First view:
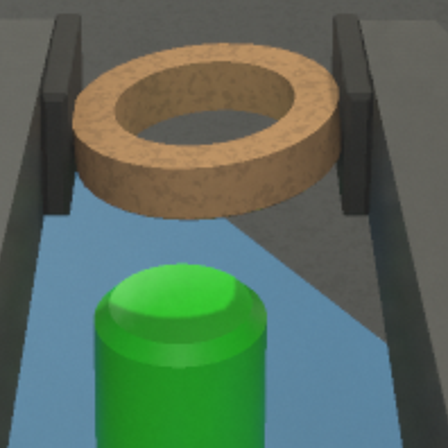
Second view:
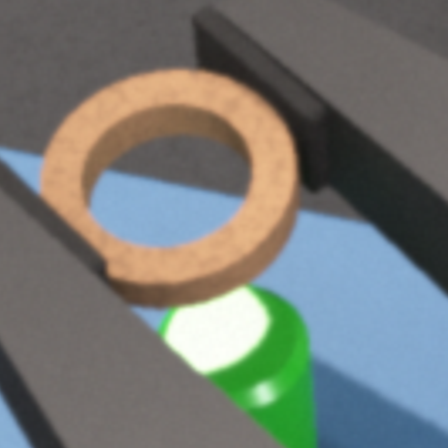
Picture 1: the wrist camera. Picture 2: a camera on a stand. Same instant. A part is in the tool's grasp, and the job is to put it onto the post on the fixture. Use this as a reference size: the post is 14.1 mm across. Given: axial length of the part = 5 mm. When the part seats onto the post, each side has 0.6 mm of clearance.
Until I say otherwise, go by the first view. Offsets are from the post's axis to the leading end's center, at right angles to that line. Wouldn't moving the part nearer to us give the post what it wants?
Yes

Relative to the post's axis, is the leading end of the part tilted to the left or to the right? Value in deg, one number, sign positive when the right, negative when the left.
5

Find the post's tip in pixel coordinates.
[180, 302]

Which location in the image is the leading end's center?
[209, 152]

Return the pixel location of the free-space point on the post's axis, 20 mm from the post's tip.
[180, 77]

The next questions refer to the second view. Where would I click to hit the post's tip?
[231, 338]

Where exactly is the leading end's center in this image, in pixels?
[174, 204]

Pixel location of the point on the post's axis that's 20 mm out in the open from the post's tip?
[217, 203]

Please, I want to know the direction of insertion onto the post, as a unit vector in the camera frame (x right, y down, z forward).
[0.03, 0.54, 0.84]

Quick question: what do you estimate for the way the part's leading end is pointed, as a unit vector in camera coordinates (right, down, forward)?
[0.10, 0.48, 0.87]

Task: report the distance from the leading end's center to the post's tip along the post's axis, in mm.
8

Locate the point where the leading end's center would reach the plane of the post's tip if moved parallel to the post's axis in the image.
[181, 259]

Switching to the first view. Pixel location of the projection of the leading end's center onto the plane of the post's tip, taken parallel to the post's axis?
[209, 238]

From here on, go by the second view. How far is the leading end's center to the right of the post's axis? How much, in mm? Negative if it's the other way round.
-4

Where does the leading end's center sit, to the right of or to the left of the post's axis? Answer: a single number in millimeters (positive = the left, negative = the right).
4
